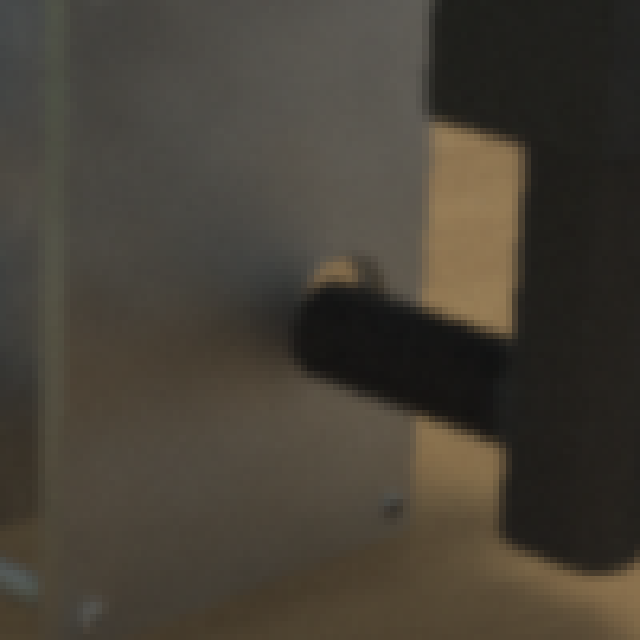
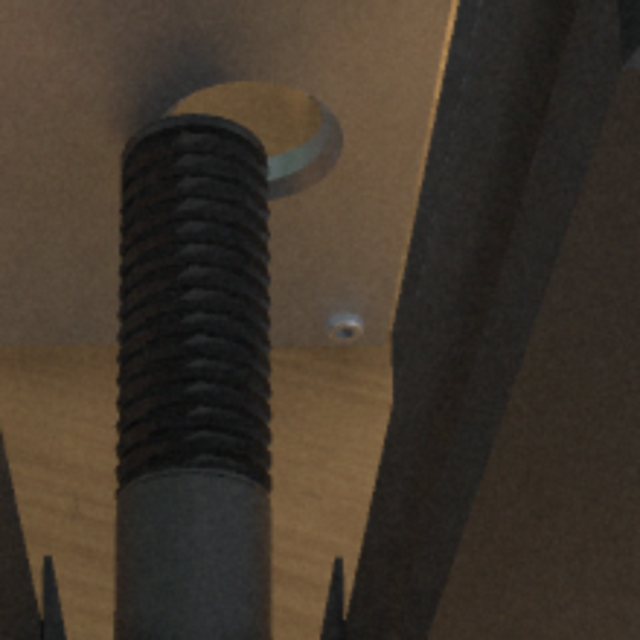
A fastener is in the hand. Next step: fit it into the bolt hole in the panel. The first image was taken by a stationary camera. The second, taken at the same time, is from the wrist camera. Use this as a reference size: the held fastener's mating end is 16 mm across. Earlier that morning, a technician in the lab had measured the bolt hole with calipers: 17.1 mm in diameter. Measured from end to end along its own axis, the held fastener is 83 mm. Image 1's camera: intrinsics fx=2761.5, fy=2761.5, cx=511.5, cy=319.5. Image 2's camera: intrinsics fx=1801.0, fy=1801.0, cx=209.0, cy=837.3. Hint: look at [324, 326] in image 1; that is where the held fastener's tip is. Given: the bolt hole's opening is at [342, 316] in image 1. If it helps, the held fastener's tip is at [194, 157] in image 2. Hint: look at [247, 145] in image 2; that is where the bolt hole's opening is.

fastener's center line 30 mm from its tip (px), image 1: [473, 379]
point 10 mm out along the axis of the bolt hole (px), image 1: [390, 333]
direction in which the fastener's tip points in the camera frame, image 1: [-0.76, -0.25, 0.60]
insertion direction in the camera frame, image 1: [-0.76, -0.25, 0.60]
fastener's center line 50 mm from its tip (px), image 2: [193, 598]
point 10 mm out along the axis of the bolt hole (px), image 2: [248, 227]
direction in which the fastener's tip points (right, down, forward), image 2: [0.00, -0.96, 0.26]
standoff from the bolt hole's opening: 2 mm
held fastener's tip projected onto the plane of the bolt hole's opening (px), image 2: [194, 144]
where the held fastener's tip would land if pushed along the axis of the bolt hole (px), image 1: [316, 324]

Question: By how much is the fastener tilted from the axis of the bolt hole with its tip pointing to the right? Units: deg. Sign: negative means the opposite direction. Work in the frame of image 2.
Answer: 0

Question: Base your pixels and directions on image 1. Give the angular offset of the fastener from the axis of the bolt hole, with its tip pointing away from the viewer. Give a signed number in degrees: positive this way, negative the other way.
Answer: 0
